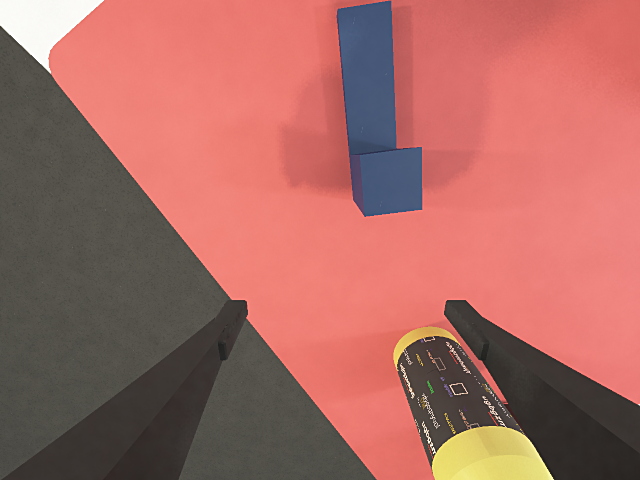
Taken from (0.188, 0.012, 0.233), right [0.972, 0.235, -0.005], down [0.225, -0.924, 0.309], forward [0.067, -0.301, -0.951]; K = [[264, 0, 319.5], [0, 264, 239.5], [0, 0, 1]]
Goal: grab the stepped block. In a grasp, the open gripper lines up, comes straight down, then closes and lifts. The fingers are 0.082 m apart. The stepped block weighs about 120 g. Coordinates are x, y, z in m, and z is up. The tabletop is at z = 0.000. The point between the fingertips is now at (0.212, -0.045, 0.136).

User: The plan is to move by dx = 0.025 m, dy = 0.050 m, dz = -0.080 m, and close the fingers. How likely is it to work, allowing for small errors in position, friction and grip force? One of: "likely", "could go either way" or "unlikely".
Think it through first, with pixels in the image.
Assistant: Open fingertips: (329, 183) and (454, 182)
Their height above the table: 0.056 m
Way in: clear.
The fingers overlap it by 0.009 m from their tips.
Width at the pads: 0.037 m
Once gripped, the pads press on it about 5° from head-on.
Weight: about 120 g
Center of mass: (377, 151), 0.020 m horizontally from the middle of where it's gripped
The pads can hold that.
Answer: likely
